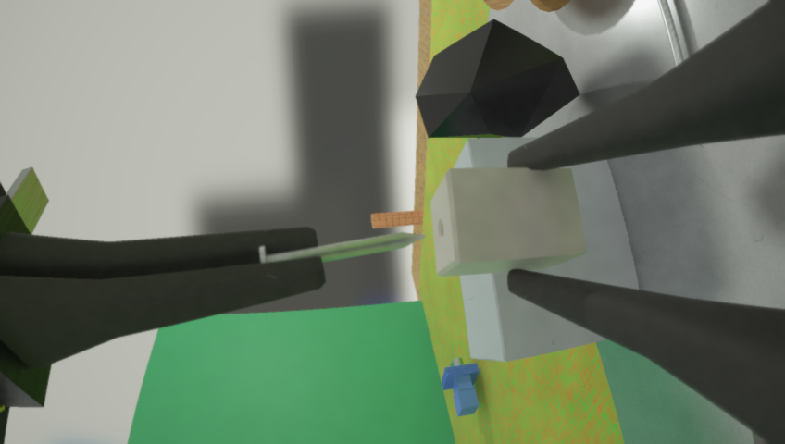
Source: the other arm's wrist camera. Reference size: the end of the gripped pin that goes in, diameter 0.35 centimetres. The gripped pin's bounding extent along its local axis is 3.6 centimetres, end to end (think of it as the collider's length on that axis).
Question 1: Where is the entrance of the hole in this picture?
(440, 229)

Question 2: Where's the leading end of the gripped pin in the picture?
(424, 235)

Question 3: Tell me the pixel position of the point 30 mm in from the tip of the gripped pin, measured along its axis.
(291, 259)

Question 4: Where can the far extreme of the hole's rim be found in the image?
(439, 229)

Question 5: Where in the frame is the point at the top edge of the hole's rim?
(440, 221)

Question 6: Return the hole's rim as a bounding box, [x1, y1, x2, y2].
[439, 221, 442, 237]

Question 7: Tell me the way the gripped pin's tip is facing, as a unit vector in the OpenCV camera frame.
[0.96, -0.16, 0.24]

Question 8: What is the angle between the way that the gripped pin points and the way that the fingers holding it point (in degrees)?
0.0 deg

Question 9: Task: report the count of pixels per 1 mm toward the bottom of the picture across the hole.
4.3

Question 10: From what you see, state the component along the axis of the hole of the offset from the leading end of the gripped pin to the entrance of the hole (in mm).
4.1 mm

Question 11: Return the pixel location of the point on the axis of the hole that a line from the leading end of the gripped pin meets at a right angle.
(423, 230)

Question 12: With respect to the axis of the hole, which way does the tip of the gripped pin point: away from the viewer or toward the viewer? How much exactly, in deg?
away, 8.3 deg

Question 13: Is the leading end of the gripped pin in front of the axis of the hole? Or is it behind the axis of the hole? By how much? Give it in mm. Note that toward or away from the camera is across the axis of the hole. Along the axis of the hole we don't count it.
in front, 1.6 mm

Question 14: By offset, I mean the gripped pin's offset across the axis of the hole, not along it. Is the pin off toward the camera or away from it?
toward

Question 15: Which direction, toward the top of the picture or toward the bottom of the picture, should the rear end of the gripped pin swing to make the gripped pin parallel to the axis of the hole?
up

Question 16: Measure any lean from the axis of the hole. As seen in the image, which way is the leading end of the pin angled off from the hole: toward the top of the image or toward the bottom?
top

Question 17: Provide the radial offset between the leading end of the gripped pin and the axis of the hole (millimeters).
2.1 mm
